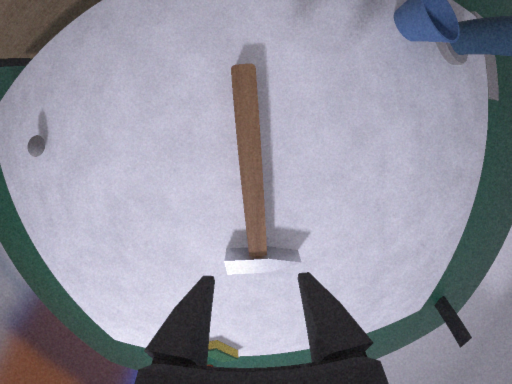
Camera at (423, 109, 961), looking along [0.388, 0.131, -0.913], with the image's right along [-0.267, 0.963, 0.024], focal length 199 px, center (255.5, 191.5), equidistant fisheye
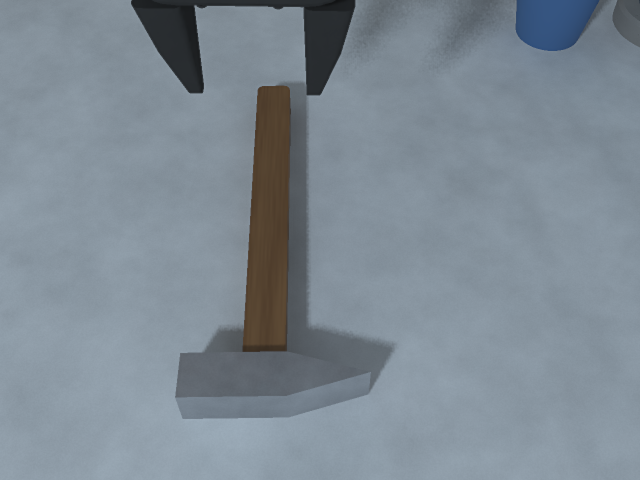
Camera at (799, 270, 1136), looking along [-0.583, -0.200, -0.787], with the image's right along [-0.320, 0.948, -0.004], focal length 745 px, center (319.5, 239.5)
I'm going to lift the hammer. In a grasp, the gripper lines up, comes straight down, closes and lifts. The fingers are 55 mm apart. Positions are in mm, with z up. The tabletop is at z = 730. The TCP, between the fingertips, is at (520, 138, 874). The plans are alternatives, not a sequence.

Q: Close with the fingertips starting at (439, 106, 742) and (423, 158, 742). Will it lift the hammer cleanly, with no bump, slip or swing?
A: No

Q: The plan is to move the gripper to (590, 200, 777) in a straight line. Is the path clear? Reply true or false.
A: true
